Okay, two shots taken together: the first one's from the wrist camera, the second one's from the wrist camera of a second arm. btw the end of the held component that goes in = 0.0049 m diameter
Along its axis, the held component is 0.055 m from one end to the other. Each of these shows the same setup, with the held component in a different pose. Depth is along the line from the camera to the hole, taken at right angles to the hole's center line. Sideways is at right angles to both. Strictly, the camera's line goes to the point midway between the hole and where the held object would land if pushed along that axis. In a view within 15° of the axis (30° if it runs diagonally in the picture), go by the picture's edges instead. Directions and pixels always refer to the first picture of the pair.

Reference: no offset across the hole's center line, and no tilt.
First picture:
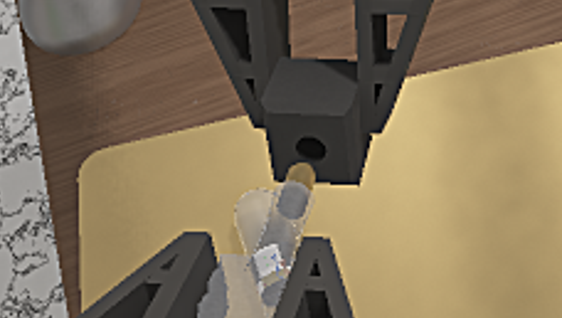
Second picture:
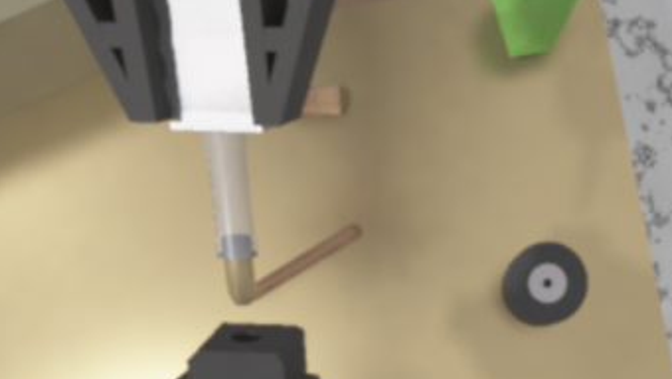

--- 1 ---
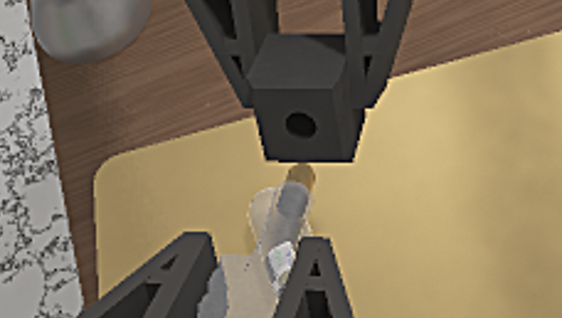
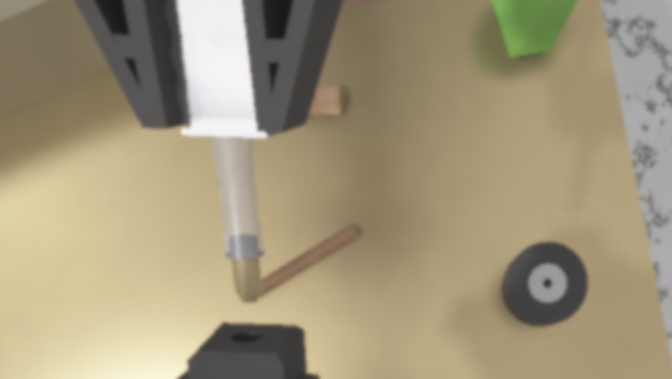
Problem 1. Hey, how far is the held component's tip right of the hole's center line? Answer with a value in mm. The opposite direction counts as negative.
+3.1
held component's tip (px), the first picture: (304, 168)
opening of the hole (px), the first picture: (300, 126)
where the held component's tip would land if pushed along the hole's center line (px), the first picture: (309, 153)

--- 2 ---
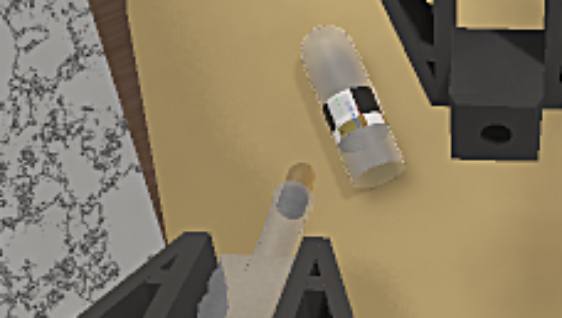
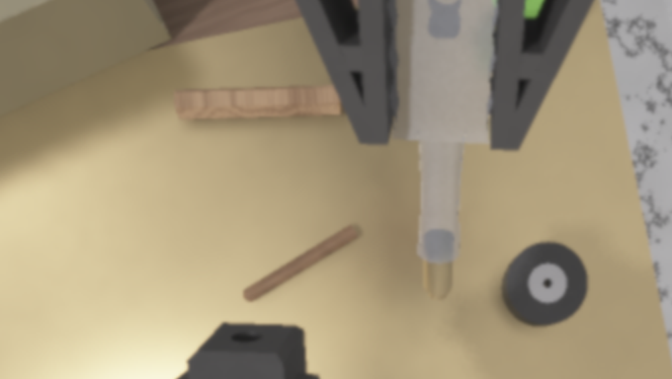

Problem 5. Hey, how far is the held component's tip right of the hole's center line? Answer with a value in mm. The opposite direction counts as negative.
-33.9
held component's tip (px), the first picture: (304, 168)
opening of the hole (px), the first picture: (496, 134)
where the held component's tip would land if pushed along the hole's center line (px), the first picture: (310, 133)

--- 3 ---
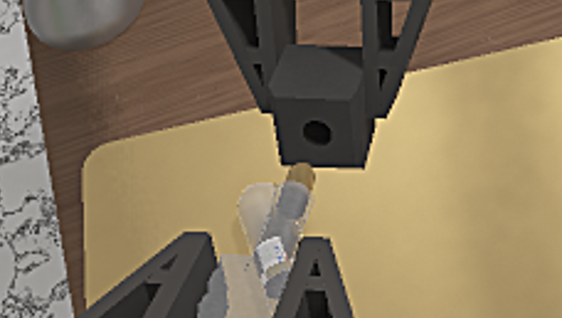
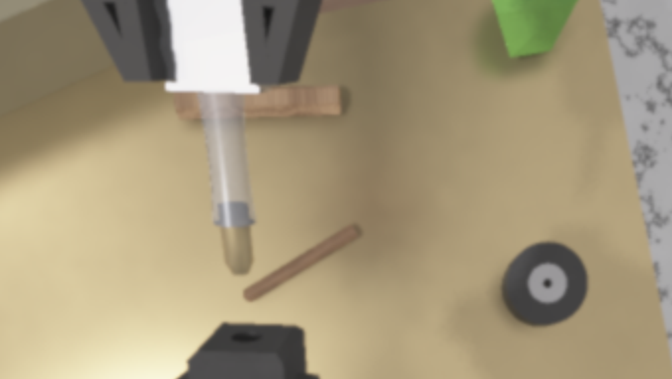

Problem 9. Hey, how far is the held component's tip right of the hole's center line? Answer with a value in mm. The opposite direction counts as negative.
-0.1
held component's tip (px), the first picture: (304, 168)
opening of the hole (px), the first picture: (317, 133)
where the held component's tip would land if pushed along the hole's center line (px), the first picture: (316, 133)
